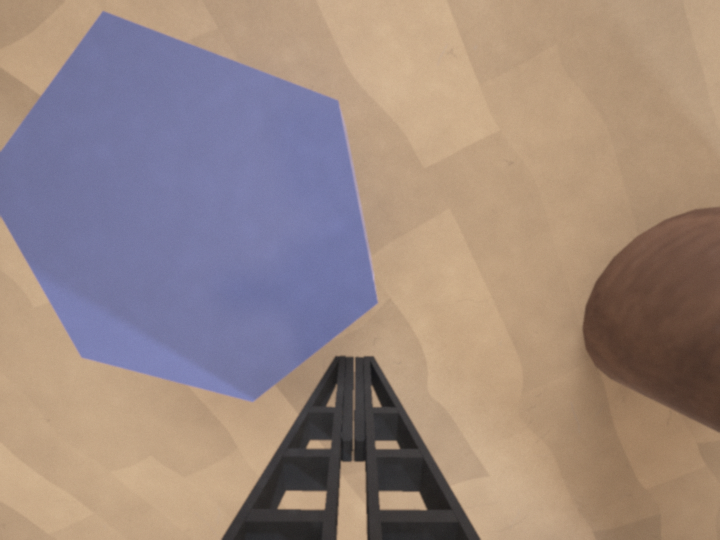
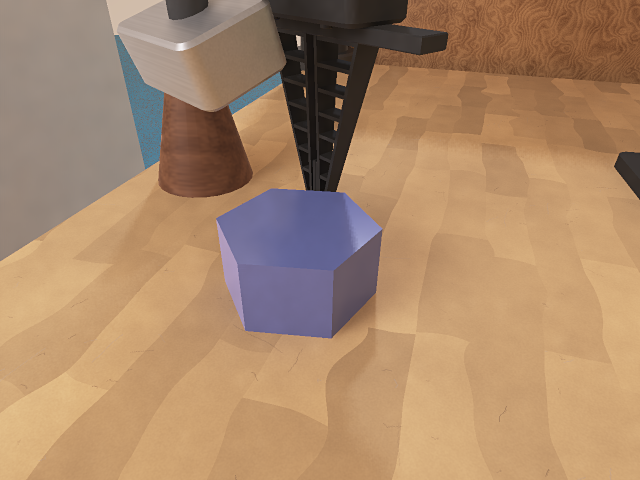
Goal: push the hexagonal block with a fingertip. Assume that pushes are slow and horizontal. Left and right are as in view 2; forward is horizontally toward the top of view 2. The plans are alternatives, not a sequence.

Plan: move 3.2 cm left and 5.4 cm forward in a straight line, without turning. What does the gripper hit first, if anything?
Nothing

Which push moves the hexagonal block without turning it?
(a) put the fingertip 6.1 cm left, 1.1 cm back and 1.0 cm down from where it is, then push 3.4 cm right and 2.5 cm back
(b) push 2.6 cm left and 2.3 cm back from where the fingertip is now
(a)

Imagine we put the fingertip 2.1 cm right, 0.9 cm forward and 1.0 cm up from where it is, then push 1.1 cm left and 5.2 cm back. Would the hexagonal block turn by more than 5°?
Yes.

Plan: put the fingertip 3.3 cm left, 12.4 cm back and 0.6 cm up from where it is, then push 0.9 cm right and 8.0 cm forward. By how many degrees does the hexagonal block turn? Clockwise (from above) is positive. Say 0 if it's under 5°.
37

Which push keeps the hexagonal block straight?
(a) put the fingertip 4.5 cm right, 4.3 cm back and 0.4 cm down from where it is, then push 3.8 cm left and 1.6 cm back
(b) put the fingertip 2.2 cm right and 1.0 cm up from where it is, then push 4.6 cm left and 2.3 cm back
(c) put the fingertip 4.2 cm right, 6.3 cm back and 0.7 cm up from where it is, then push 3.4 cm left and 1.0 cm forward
(c)

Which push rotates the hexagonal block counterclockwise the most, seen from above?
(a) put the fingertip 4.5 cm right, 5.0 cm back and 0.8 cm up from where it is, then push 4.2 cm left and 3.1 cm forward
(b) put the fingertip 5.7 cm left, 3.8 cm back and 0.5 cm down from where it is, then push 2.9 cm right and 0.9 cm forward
(a)

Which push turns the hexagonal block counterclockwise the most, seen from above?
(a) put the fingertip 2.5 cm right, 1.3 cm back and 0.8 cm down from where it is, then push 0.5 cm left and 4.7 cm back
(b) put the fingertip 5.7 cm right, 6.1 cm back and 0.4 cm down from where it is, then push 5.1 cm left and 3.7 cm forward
(b)
